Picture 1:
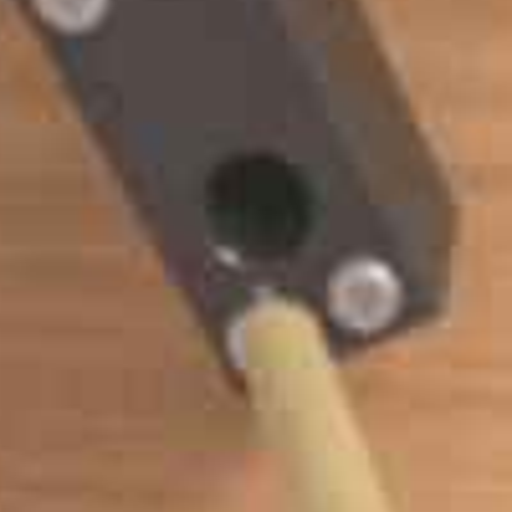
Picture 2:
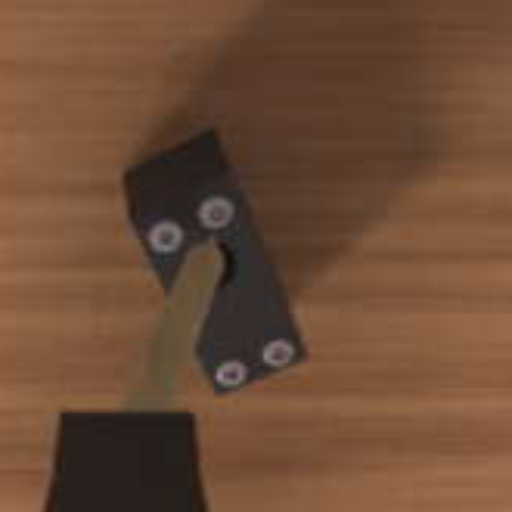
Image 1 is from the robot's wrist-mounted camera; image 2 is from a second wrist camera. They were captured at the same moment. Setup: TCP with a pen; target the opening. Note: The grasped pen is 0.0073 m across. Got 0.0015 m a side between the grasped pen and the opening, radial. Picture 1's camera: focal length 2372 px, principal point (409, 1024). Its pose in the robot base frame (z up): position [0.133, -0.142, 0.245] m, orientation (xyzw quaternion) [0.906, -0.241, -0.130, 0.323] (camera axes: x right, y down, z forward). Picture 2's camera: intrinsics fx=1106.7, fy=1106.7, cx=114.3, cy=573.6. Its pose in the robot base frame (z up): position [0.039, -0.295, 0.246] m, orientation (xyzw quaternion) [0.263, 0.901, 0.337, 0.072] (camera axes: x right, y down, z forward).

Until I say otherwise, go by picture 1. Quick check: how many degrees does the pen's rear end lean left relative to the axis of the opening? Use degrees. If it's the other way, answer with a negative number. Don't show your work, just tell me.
-15
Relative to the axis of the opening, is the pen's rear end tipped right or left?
Right
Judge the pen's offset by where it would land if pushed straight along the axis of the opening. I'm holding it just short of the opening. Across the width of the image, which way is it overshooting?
To the right.
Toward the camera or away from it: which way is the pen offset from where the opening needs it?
Away
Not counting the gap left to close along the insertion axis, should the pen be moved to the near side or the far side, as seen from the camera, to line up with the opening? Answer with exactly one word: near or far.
near
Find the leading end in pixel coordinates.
(261, 293)
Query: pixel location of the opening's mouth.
(257, 210)
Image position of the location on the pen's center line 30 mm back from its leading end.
(315, 445)
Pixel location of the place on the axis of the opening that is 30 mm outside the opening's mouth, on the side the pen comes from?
(210, 356)
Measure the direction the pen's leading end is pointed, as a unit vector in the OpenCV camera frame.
[-0.19, -0.64, 0.74]
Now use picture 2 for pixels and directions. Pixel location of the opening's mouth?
(211, 267)
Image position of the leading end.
(213, 239)
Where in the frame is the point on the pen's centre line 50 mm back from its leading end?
(164, 364)
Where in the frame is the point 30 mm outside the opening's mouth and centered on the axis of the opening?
(230, 339)
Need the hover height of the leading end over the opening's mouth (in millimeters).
2.2 mm
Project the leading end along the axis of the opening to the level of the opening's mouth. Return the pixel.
(212, 234)
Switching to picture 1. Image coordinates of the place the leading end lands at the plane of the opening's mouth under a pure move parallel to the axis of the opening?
(264, 283)
